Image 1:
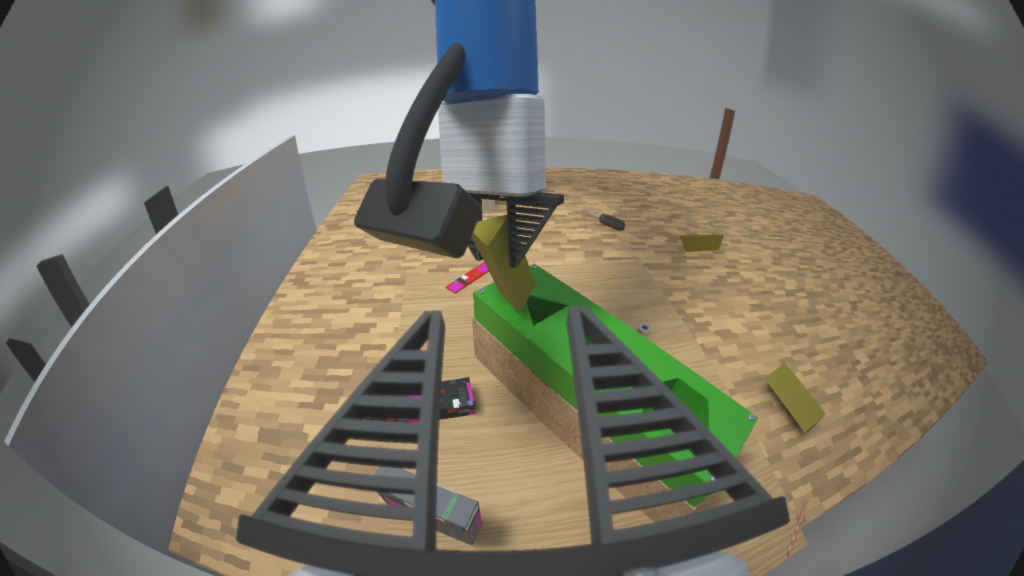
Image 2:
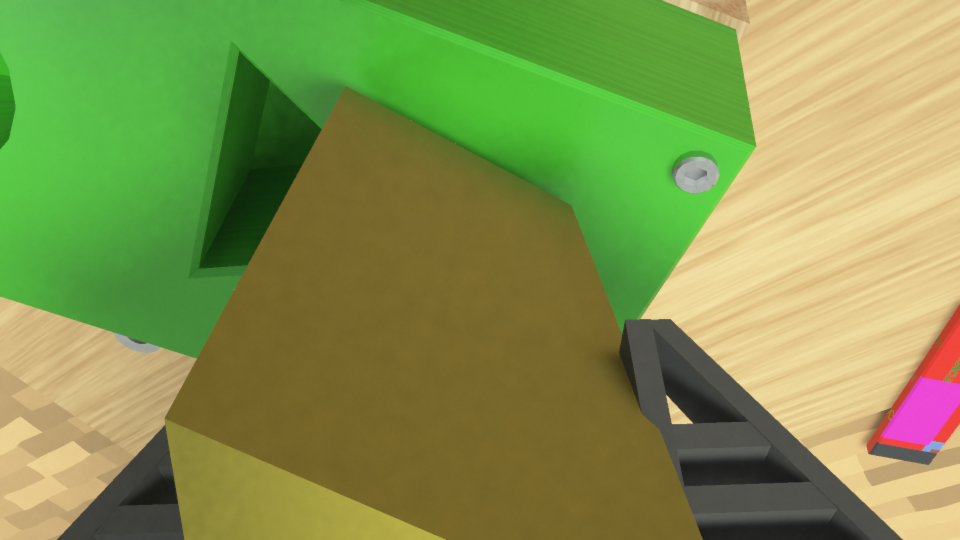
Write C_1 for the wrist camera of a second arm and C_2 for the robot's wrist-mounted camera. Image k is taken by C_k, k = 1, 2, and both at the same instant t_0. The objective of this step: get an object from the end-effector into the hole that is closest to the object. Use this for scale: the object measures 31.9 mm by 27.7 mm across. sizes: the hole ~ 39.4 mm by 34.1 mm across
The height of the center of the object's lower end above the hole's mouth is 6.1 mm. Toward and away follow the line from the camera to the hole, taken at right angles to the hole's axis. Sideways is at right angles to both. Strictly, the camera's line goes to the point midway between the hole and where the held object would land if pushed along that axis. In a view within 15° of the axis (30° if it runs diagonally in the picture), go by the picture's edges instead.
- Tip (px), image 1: (518, 296)
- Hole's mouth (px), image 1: (541, 307)
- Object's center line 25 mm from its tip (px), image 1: (509, 277)
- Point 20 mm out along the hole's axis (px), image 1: (543, 288)
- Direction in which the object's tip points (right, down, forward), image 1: [0.27, 0.61, 0.75]
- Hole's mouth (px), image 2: (294, 202)
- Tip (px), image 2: (427, 209)
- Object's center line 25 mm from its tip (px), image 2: (421, 284)
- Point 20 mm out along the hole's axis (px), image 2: (250, 301)
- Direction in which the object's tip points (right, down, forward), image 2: [-0.03, -0.37, 0.93]
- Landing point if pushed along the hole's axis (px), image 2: (434, 181)
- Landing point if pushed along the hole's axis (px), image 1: (517, 302)

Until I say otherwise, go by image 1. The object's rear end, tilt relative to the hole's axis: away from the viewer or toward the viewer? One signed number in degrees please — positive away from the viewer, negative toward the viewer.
-14

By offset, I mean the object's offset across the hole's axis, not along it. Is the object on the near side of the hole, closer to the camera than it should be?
No

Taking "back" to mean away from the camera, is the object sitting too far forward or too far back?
too far back

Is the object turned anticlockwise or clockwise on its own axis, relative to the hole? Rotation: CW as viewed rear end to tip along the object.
Anticlockwise

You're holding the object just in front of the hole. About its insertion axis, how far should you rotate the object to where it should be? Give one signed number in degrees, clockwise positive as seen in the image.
+21°

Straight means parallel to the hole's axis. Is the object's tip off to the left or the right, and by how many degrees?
The right, 16°

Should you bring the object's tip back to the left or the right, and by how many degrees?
The left, 16°

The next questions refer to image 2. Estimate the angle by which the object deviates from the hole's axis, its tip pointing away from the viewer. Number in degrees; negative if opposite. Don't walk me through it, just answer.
21

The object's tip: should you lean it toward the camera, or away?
toward
